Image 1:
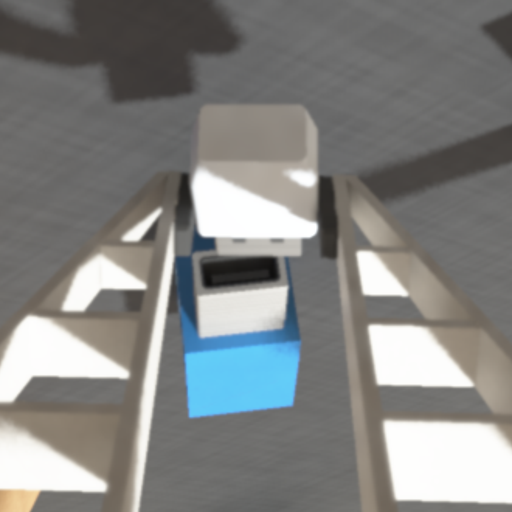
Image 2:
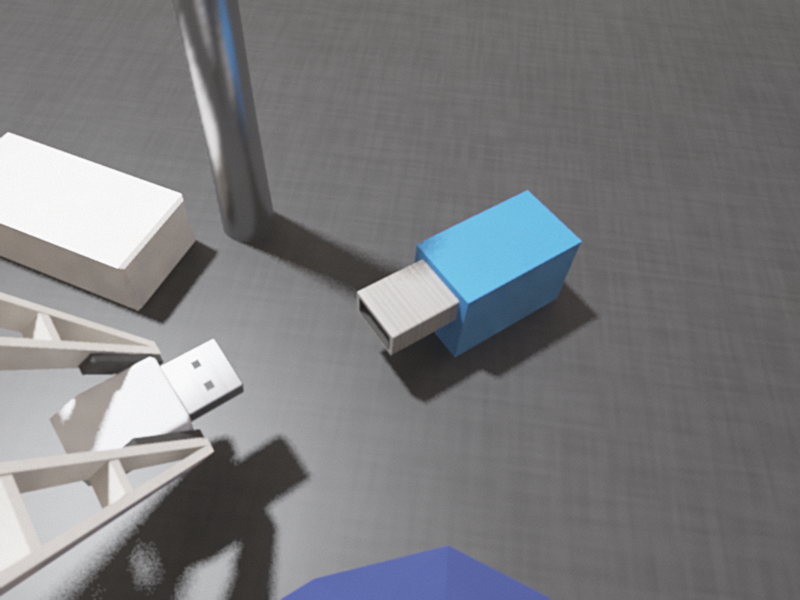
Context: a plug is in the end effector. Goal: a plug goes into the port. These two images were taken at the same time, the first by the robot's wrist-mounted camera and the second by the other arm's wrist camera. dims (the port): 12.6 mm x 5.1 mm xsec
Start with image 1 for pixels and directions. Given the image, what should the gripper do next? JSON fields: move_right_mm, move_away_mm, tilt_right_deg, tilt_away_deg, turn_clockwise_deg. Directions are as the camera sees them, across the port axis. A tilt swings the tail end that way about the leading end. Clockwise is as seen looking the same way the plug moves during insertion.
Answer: {"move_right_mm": -2.9, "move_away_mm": 10.7, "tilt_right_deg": 3, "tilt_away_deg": 1, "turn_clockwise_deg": -8}
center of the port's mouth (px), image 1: (239,269)
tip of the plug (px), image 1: (259,241)
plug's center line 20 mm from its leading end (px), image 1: (255,179)
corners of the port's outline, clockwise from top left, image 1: (201,259), (274,251), (278,279), (204,287)
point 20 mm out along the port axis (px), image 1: (241,217)
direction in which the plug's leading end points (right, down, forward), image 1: [0.04, 0.54, 0.84]
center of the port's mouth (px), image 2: (374,323)
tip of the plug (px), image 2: (229,365)
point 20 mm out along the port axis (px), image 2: (299,362)
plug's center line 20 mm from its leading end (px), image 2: (135,416)
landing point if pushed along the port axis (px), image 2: (372,292)
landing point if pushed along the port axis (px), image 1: (254,330)
